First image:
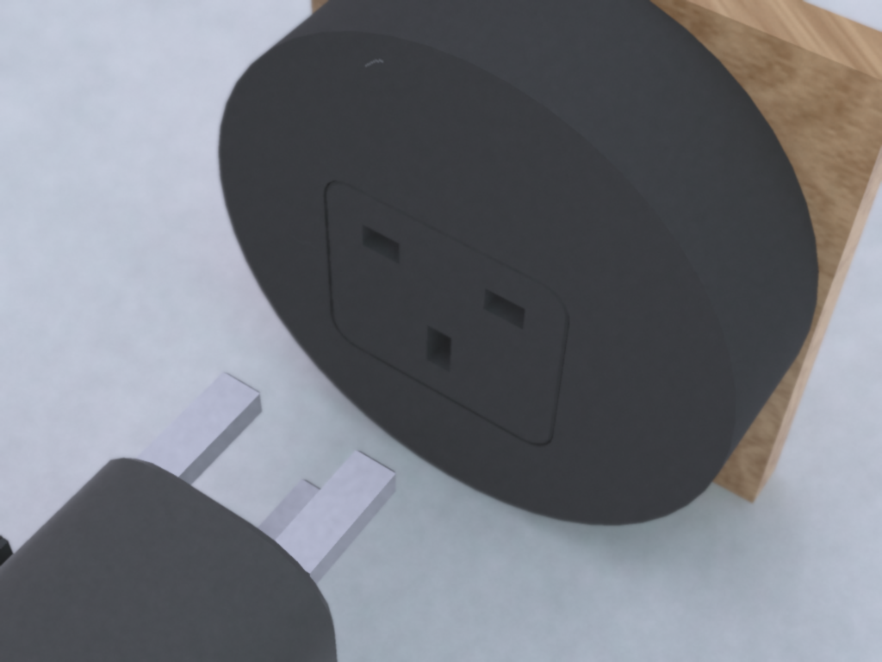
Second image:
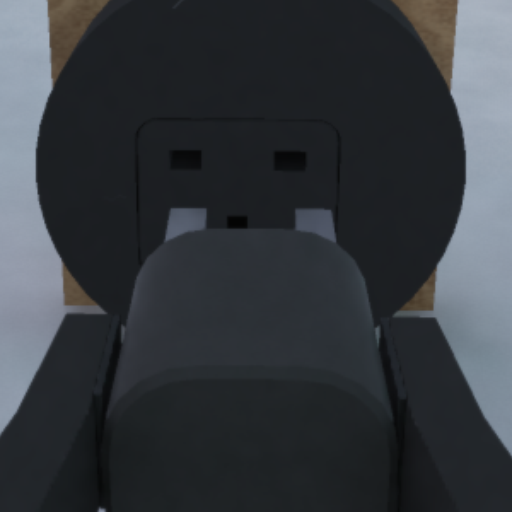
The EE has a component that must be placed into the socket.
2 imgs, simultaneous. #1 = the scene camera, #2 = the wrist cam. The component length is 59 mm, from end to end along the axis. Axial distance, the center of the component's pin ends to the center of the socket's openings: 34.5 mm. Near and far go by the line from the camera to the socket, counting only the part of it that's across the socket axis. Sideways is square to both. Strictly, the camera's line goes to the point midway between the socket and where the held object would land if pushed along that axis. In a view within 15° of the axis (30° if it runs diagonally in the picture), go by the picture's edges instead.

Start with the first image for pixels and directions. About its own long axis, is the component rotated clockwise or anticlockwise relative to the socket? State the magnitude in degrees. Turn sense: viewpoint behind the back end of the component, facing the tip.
0 degrees

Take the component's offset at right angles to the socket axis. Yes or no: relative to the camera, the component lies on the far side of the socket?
No
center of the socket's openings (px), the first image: x=439, y=317
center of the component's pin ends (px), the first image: x=314, y=468
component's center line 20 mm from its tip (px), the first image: x=218, y=574
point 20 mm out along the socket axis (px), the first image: x=361, y=403
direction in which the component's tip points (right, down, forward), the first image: [0.57, -0.62, 0.54]
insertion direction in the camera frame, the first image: [0.57, -0.62, 0.54]
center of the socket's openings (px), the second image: x=237, y=201
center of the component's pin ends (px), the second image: x=250, y=265
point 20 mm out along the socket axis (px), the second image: x=235, y=244
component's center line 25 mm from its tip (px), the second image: x=249, y=341
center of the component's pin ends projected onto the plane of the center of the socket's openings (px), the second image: x=250, y=187
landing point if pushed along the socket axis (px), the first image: x=456, y=312

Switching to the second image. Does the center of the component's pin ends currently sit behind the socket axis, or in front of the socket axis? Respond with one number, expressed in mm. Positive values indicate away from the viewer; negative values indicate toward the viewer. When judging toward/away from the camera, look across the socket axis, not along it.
-3

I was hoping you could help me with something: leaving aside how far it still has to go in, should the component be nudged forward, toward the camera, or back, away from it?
back
